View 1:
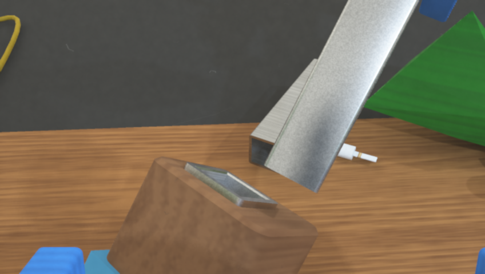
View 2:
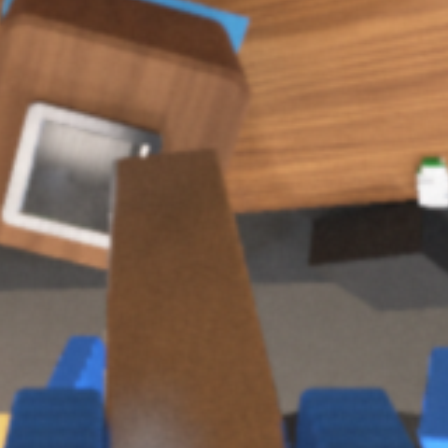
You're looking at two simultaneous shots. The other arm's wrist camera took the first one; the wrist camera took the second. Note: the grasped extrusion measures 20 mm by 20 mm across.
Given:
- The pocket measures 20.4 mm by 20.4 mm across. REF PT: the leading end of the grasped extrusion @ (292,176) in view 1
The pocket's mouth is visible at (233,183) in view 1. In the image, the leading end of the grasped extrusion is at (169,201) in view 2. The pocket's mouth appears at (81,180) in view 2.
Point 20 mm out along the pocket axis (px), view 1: (258,133)
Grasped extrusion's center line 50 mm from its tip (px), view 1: (360,46)
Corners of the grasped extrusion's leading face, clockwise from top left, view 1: (262,164), (270,161), (318,186), (317,193)
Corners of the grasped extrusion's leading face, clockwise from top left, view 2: (110,158), (218,147), (226,242), (123,252)
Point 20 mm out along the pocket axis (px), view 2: (76,226)
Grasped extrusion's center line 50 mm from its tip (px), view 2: (186,362)
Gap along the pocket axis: 12 mm
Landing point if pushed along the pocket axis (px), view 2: (167,174)
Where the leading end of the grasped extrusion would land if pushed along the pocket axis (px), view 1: (276,207)

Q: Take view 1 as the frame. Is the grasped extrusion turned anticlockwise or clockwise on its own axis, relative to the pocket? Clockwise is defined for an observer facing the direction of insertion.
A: Anticlockwise

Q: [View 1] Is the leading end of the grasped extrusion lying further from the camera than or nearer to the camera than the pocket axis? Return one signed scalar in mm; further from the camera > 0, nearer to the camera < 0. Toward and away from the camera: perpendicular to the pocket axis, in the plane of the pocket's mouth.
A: -2

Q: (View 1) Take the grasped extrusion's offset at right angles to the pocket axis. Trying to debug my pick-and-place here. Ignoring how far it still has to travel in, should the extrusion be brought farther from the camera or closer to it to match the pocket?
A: Farther

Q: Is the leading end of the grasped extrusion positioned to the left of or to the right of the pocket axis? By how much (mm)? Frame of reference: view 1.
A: Right, 17 mm

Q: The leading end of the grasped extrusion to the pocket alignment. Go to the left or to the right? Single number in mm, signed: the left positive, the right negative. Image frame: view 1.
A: 17

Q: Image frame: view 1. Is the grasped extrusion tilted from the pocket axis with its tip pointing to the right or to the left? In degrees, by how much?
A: 0°
